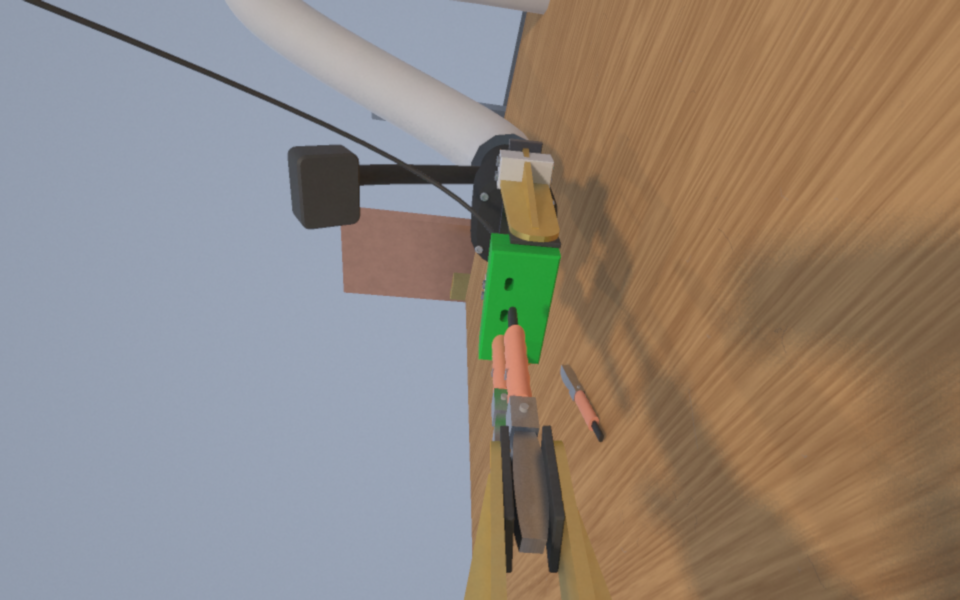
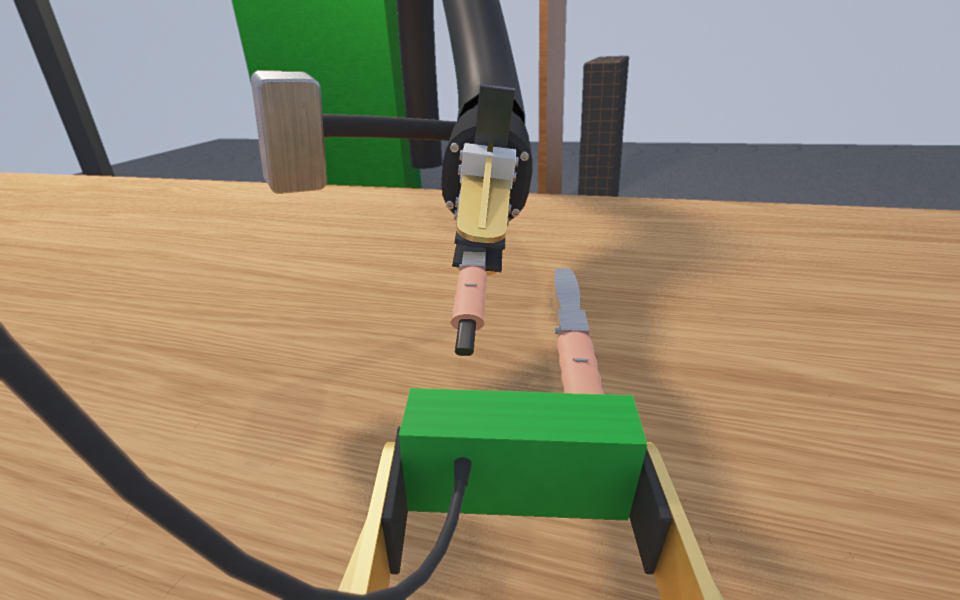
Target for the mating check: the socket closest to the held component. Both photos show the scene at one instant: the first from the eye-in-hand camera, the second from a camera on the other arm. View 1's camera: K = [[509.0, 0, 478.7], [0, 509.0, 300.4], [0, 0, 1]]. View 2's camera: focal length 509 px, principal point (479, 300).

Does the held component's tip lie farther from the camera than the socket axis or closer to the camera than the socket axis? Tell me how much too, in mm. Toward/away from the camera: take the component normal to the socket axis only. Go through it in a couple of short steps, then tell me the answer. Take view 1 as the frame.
View 1: tip at (512, 312), socket at (509, 284)
View 2: tip at (464, 352), socket at (467, 412)
Let g be the gap along the axis, d the offset away from view 1's camera, and s the offset to the right in view 1
s ≈ 0.3 mm
In view 1 it looks 10.7 mm out along the axis: 0.51 g + 0.86 d = 10.7
In view 2 it looks 18.2 mm out along the axis: 0.71 g - 0.08 d - 0.7 s = 18.2
Solving: g = 25.6 mm, d = -2.8 mm
Final answer: 2.8 mm closer
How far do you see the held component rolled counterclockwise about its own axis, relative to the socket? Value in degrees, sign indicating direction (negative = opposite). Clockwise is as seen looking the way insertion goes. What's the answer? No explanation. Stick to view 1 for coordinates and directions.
0
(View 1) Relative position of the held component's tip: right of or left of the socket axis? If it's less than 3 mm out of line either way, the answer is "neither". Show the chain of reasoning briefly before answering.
Tip at (512, 312), socket at (509, 284)
Gap along the axis ≈ 25.7 mm
Pushed straight in, it lands at (509, 278)
Its miss has a component of 0.7 px right
Scale that way ≈ 2.38 px/mm
Offset = 0.7 / 2.38 = 0.3 mm
Final answer: neither
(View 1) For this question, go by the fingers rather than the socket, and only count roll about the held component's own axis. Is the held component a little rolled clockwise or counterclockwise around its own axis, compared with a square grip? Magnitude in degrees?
6° clockwise
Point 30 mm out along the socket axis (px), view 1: (512, 325)
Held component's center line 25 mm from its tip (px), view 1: (515, 354)
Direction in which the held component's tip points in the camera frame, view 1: [0.00, -0.54, 0.84]
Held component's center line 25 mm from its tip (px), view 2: (469, 308)
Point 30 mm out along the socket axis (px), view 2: (474, 344)
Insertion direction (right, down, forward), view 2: [-0.05, 0.54, -0.84]
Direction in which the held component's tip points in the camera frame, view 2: [-0.05, 0.53, -0.85]
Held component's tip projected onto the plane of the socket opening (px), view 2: (457, 411)
